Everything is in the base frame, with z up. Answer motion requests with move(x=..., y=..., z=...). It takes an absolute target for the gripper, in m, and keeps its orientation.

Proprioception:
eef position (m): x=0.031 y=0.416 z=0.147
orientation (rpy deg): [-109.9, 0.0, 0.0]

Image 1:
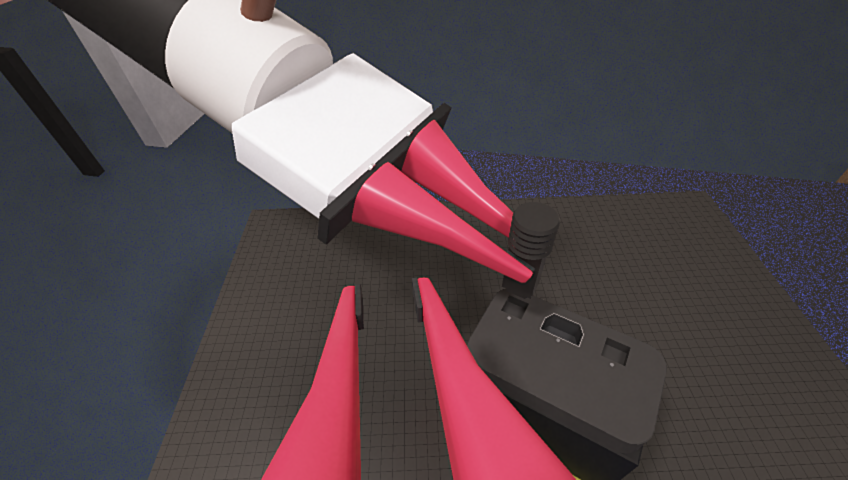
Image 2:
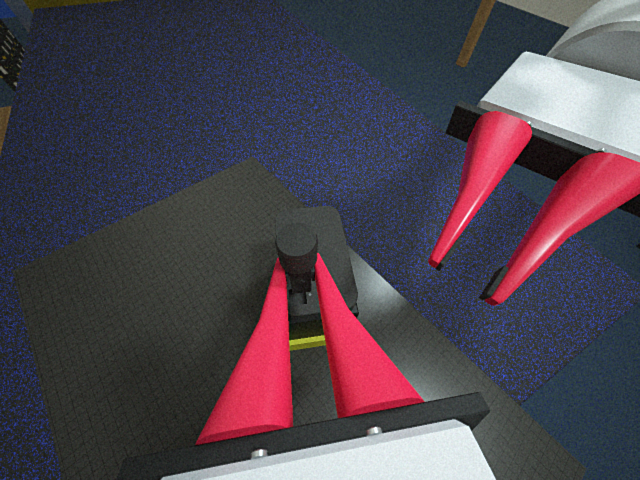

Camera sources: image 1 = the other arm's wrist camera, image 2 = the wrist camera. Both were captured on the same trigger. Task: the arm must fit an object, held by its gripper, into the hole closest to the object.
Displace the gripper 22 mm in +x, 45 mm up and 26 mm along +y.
move(x=0.053, y=0.442, z=0.192)
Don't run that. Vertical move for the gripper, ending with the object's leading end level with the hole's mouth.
move(x=0.031, y=0.416, z=0.127)
